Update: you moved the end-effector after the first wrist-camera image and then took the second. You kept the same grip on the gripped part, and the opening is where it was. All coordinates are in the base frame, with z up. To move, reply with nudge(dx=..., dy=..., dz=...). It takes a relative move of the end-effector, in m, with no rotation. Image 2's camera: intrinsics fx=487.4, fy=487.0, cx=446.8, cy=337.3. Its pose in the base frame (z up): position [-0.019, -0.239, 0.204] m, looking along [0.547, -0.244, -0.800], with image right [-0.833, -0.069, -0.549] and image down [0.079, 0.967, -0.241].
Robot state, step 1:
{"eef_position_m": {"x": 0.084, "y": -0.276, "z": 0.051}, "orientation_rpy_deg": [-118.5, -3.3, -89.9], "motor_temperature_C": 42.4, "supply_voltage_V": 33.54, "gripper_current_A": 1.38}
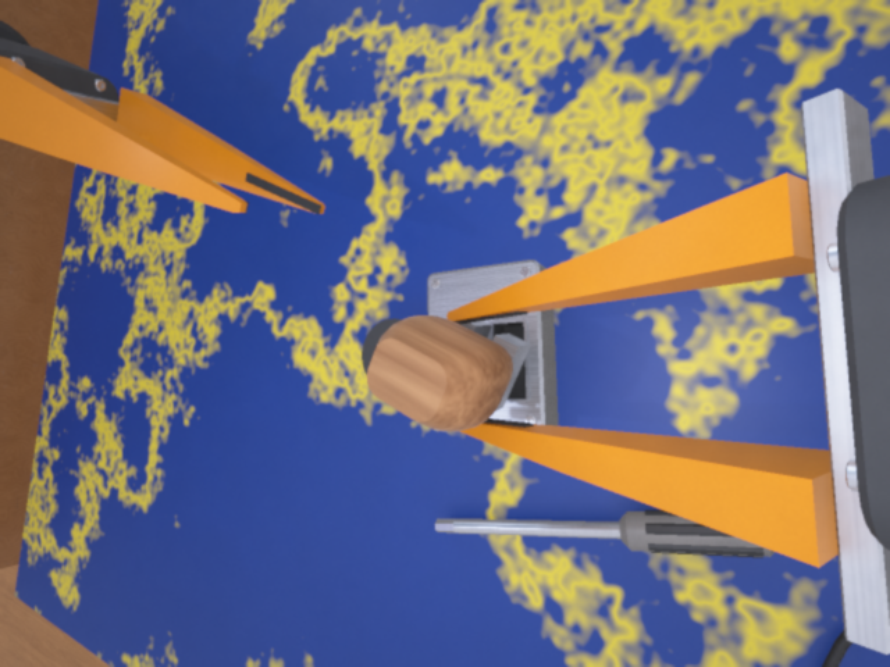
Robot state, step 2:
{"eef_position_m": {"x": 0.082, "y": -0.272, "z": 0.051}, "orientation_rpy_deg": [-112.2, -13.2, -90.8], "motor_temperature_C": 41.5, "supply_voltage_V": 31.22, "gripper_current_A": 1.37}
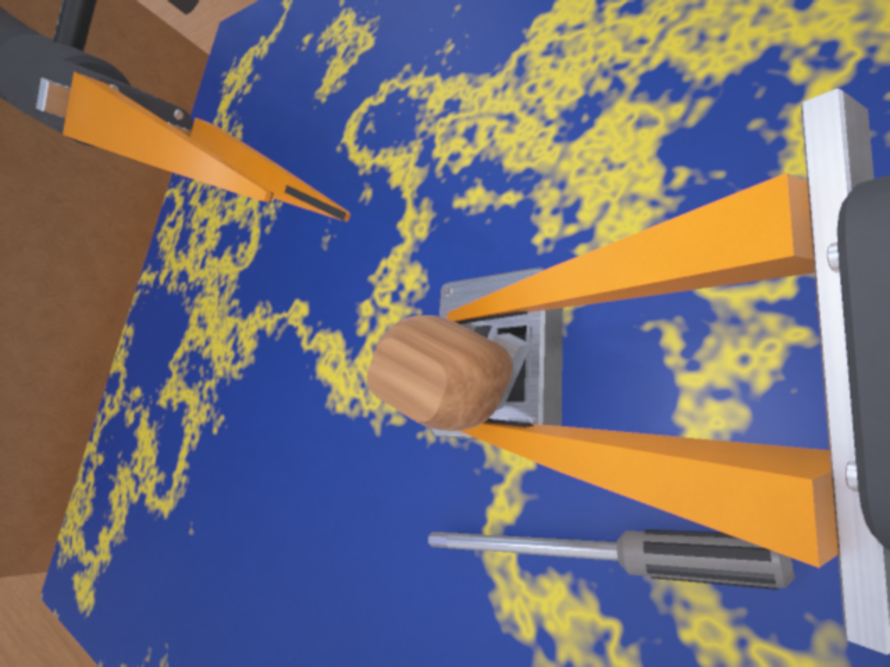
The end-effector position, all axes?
{"x": 0.082, "y": -0.272, "z": 0.051}
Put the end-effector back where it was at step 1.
nudge(dx=0.002, dy=-0.004, dz=0.000)
